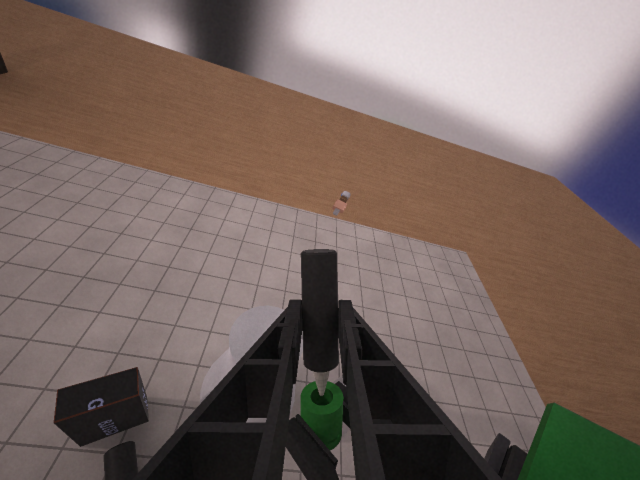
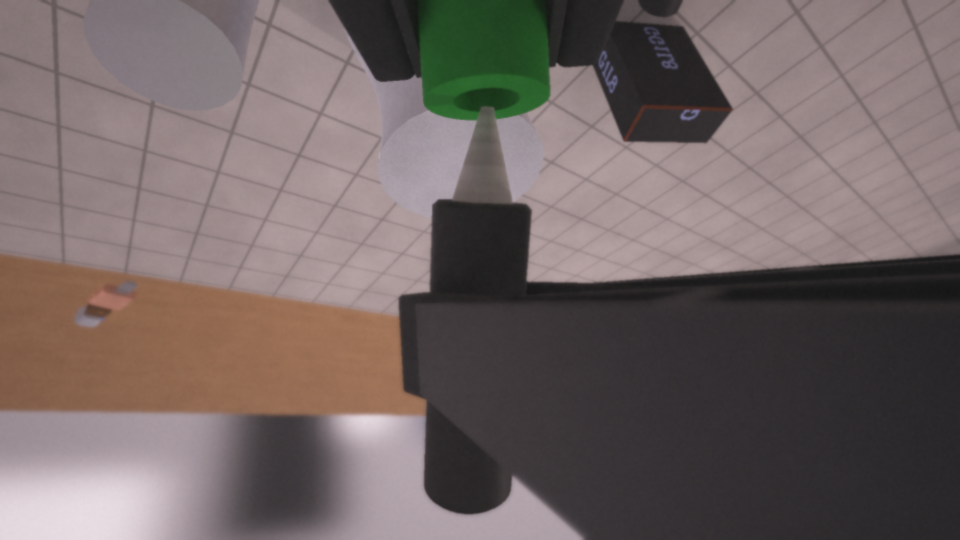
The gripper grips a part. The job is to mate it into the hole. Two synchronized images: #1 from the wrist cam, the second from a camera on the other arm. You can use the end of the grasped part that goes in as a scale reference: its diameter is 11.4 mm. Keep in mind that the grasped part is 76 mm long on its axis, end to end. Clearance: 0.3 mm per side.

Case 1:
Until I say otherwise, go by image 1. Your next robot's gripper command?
Tilt the part's tail end 11° to the near side, pivoting on its tip. Then slide it straight in.
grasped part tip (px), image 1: (321, 394)
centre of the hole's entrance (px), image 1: (321, 396)
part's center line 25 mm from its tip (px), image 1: (320, 348)
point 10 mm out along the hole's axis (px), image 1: (322, 380)
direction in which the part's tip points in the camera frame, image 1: [0.02, 1.00, 0.07]
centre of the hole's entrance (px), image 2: (486, 100)
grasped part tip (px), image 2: (487, 107)
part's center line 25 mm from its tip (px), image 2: (480, 247)
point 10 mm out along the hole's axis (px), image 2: (490, 157)
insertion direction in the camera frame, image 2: [-0.06, -1.00, -0.03]
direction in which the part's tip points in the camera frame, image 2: [0.05, -0.98, -0.19]
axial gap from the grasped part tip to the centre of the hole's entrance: 1.2 mm
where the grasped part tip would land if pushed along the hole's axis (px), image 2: (486, 100)
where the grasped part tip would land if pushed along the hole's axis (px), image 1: (321, 396)
